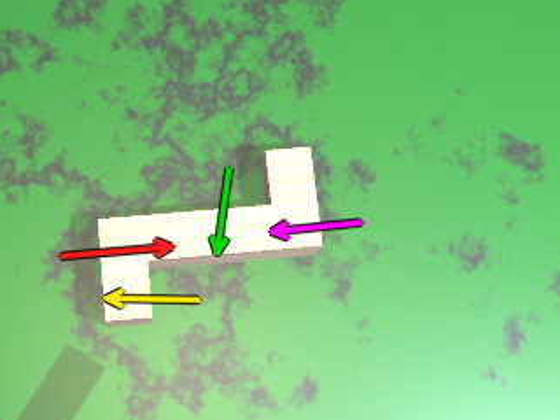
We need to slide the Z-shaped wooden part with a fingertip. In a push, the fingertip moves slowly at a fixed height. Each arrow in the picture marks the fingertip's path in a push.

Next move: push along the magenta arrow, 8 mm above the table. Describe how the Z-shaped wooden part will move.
It slides along with almost no turn.
